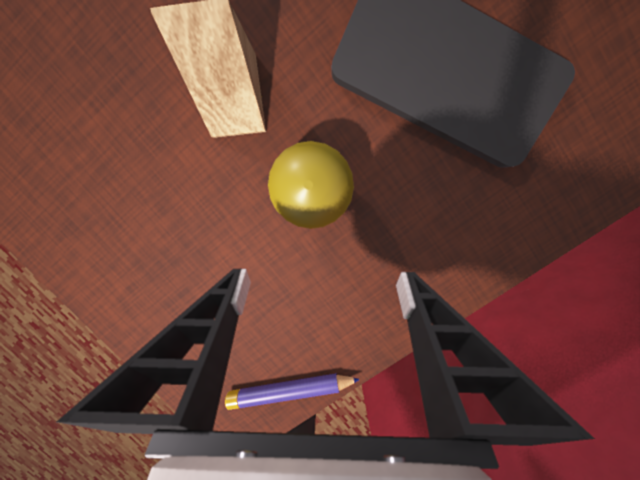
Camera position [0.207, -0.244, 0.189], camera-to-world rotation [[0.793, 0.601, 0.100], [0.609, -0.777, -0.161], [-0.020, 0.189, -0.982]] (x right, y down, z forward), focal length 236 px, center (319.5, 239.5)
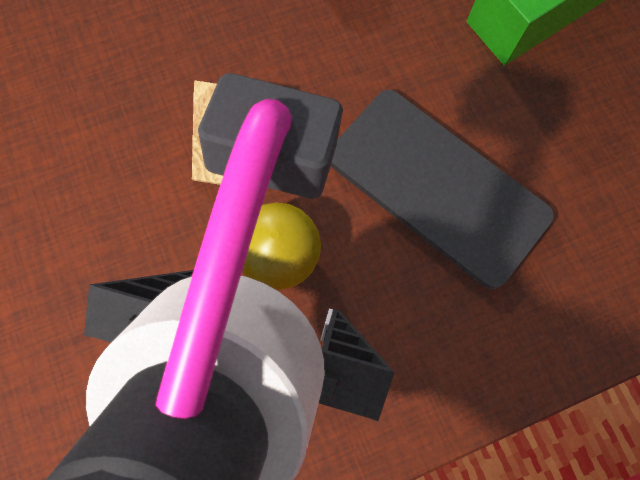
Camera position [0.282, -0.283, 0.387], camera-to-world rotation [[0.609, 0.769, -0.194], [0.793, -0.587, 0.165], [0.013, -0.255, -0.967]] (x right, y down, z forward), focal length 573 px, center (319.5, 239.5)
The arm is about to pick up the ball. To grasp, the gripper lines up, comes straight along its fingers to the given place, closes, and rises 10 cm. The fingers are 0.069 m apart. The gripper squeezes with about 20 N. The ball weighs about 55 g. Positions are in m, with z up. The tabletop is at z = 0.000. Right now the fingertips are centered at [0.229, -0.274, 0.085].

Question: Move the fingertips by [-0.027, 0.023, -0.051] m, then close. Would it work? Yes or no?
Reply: Yes

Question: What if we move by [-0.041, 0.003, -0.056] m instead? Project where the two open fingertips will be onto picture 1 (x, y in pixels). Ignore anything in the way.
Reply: [227, 208] and [329, 209]

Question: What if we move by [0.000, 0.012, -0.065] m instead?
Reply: [286, 232] and [382, 234]

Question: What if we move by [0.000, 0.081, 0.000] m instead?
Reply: [360, 125] and [531, 127]

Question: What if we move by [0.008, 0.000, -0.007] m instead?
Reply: [267, 280] and [406, 283]

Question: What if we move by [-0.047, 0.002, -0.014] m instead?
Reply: [182, 207] and [319, 209]

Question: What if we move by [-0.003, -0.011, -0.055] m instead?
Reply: [261, 258] and [360, 260]

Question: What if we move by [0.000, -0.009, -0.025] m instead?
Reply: [253, 272] and [374, 275]

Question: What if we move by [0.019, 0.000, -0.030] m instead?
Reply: [291, 277] and [407, 280]
